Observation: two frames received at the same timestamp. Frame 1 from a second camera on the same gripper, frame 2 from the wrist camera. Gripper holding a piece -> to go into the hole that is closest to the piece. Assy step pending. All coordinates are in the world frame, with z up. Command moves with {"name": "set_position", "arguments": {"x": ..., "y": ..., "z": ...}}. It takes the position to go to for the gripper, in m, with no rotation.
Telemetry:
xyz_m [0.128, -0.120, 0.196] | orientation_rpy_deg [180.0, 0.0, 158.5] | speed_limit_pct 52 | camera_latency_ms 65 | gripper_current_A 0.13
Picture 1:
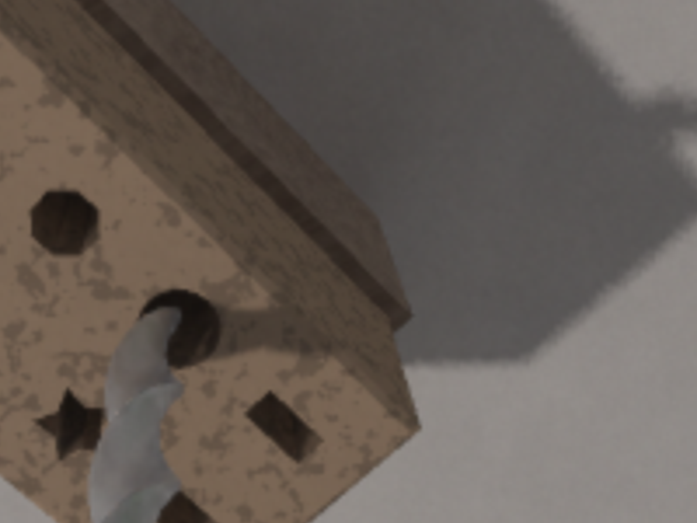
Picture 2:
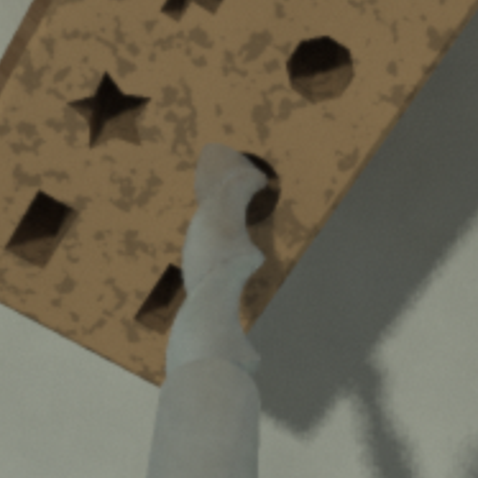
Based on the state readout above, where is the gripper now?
[0.128, -0.120, 0.196]
